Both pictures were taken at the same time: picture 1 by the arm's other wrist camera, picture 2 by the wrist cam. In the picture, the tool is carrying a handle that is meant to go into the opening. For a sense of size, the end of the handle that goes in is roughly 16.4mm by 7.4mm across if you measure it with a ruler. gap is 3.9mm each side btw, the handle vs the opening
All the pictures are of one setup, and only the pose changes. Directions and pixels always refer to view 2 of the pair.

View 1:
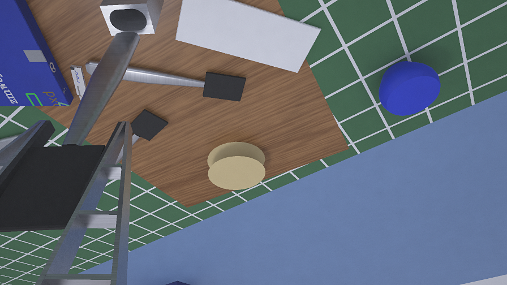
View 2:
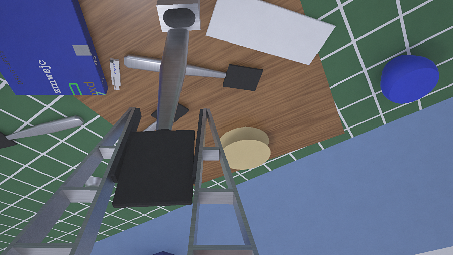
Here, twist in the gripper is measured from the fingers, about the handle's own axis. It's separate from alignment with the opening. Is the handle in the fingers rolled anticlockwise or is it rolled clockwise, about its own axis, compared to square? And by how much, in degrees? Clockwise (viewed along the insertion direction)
0°
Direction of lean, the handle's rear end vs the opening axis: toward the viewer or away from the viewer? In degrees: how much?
4° toward
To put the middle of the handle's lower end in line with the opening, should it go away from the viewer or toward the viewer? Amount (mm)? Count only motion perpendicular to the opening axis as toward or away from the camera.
9 mm toward
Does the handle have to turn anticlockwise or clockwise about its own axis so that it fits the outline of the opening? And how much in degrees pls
2° anticlockwise
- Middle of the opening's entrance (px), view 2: (179, 18)

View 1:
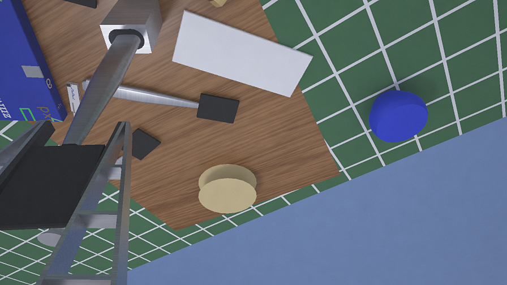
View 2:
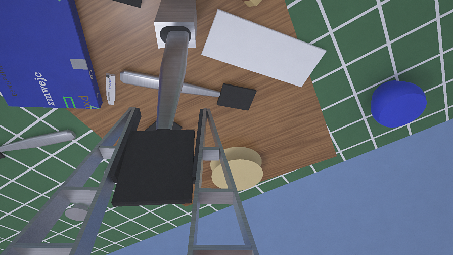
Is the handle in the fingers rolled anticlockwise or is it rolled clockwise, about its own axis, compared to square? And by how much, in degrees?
0°
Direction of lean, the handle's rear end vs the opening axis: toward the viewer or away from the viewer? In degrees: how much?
0°
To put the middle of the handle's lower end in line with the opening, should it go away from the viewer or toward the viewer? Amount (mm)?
3 mm away
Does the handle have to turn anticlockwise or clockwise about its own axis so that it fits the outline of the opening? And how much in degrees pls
0°
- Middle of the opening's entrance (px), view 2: (175, 35)

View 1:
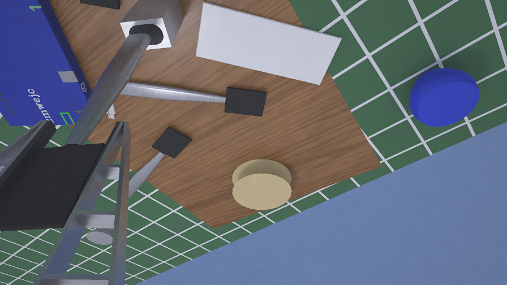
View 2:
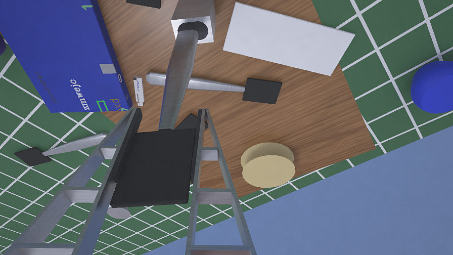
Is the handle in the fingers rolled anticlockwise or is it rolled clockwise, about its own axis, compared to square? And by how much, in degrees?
7° anticlockwise
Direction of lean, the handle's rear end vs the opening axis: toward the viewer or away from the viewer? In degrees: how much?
0°
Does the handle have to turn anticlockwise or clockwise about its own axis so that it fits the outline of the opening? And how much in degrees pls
0°
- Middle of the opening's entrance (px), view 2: (192, 31)

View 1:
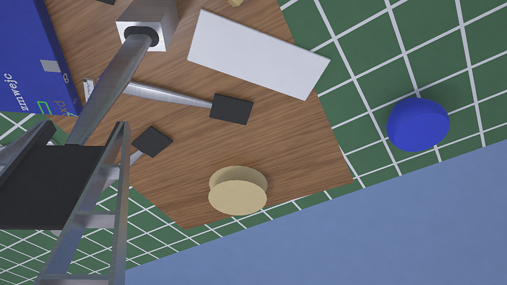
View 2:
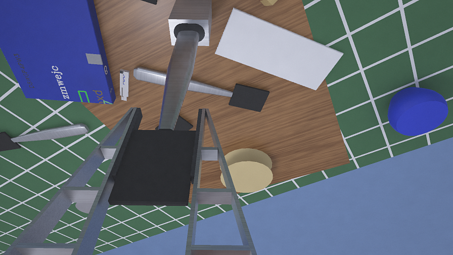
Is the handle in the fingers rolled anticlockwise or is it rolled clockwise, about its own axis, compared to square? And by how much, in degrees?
0°
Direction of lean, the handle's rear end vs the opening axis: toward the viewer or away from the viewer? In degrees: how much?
0°
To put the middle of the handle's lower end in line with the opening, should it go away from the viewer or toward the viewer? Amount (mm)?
0 mm
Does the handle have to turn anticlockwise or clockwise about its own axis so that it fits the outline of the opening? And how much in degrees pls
0°
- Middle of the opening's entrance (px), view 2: (189, 33)
